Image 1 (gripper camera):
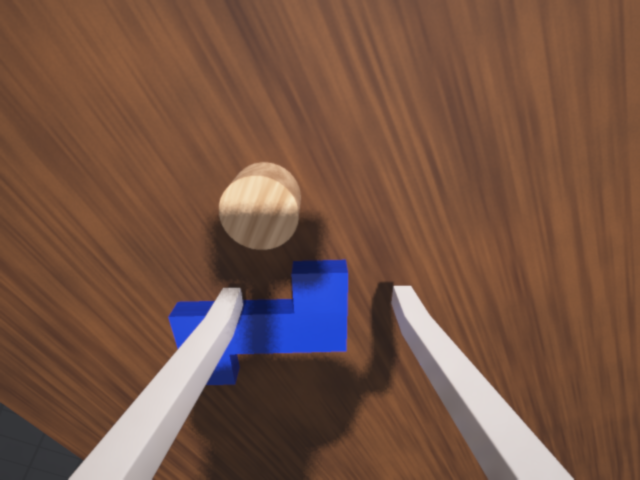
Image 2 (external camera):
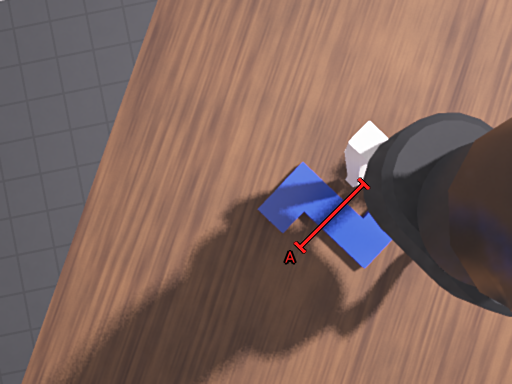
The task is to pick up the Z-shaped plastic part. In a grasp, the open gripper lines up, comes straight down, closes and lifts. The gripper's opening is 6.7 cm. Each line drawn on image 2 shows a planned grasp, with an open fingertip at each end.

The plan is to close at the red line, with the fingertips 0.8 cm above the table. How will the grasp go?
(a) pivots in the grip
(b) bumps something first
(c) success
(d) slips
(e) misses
c
